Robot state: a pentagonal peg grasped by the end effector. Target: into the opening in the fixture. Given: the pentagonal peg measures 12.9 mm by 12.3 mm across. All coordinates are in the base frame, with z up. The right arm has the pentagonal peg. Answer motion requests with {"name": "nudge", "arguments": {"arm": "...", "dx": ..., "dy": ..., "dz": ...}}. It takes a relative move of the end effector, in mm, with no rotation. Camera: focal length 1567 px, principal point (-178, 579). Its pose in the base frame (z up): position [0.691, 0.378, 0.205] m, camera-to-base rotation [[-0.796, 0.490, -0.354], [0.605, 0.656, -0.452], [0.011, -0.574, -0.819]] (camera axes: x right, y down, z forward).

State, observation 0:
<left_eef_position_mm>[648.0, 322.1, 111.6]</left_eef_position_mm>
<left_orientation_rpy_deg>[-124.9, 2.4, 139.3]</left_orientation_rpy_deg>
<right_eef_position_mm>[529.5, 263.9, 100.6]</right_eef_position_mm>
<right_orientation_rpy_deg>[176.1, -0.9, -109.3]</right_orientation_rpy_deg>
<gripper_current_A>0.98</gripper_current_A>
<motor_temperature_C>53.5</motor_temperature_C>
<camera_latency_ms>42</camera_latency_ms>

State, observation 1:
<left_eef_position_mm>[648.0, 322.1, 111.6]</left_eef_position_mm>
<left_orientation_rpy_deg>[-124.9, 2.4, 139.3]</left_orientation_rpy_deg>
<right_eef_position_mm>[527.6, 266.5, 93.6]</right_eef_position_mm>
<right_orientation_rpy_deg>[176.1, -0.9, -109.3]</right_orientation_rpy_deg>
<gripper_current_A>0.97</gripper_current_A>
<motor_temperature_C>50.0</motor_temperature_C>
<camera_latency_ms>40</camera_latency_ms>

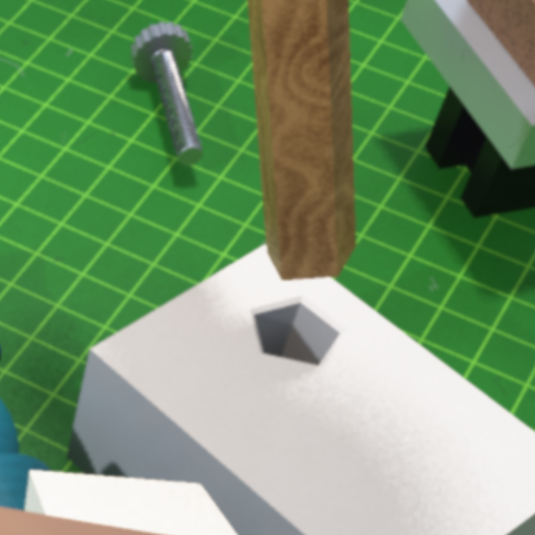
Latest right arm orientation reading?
[176.1, -0.9, -109.3]
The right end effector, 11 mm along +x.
{"name": "nudge", "arguments": {"arm": "right", "dx": 11.0, "dy": 0.0, "dz": 0.0}}
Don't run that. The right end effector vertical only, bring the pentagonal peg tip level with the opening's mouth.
{"name": "nudge", "arguments": {"arm": "right", "dx": 0.0, "dy": 0.0, "dz": -13.8}}
